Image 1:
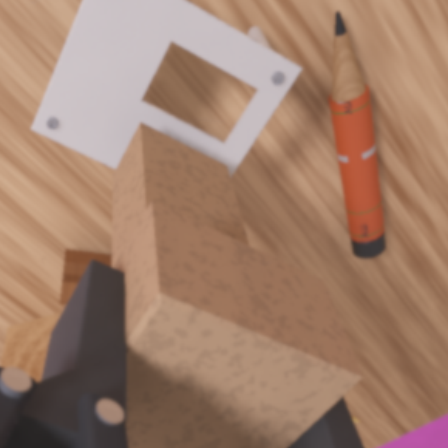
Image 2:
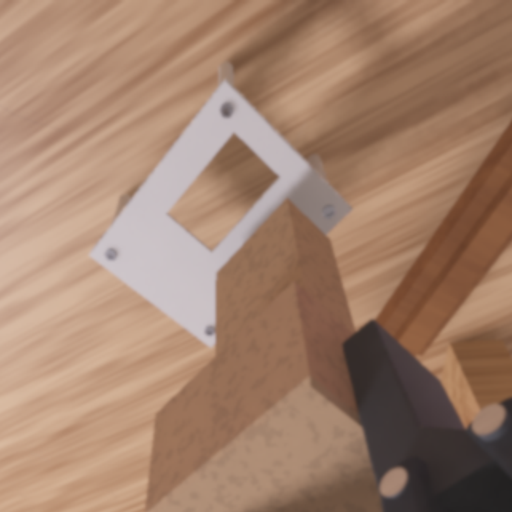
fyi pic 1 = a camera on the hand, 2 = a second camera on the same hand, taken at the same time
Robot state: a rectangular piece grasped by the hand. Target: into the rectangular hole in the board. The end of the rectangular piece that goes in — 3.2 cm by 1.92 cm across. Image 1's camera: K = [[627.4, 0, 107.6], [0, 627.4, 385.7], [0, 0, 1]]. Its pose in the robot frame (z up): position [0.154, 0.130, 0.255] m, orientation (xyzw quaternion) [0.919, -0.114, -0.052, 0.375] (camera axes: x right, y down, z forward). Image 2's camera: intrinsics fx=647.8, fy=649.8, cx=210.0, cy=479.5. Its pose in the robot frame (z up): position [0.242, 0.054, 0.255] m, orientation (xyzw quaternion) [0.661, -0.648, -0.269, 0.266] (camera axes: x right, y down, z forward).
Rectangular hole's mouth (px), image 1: (199, 95)
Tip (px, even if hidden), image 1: (169, 168)
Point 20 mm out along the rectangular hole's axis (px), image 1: (206, 120)
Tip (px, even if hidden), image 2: (271, 254)
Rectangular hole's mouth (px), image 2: (222, 196)
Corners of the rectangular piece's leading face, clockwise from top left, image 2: (286, 201), (324, 237), (258, 302), (220, 271)
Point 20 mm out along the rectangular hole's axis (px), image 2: (222, 222)
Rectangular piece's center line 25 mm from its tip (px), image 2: (276, 293)
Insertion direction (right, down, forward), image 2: [0.01, -0.70, 0.71]
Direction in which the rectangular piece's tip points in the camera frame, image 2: [0.01, -0.70, 0.71]
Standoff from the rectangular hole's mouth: 11.7 mm
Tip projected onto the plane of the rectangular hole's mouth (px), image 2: (269, 238)
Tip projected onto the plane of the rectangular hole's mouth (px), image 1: (167, 152)
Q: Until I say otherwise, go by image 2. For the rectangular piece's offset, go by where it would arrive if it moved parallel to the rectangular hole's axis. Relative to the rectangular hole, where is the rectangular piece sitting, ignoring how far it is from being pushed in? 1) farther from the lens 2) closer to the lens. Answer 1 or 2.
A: 1
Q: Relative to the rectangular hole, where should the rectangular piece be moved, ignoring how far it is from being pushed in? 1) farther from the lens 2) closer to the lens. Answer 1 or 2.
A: 2
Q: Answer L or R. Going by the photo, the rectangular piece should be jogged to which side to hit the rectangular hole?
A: L
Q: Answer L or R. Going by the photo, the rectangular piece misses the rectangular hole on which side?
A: R
